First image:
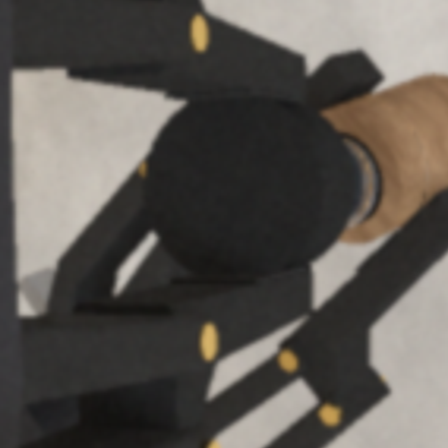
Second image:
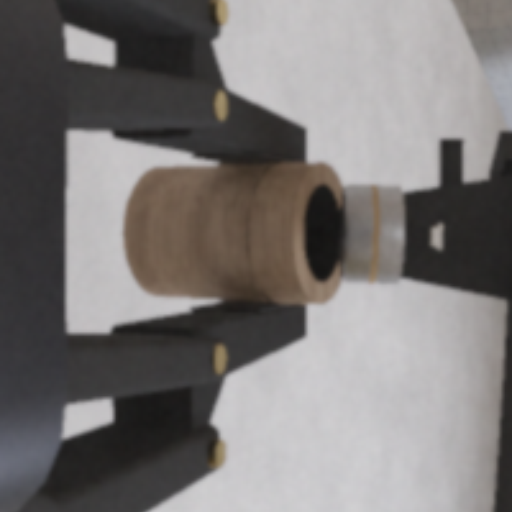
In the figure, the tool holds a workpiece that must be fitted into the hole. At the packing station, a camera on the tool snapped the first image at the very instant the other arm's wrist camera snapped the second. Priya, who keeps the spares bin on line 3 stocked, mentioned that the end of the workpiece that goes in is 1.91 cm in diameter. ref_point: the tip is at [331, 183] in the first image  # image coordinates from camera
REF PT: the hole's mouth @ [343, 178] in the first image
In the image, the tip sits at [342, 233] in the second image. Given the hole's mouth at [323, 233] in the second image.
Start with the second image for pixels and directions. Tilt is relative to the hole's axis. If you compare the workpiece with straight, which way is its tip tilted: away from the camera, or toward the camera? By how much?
Toward the camera, 25 degrees
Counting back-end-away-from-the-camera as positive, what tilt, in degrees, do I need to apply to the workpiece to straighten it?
-25 degrees
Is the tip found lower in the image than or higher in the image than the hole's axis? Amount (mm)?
0.0 mm
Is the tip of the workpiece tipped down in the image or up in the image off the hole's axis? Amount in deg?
up, 1°
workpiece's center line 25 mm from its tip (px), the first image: [289, 184]
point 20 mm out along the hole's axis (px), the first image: [280, 206]
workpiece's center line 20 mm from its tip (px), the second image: [444, 235]
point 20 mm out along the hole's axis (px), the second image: [421, 234]
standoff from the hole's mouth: 4.0 mm
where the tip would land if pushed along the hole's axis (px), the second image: [323, 233]
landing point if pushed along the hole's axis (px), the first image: [343, 178]
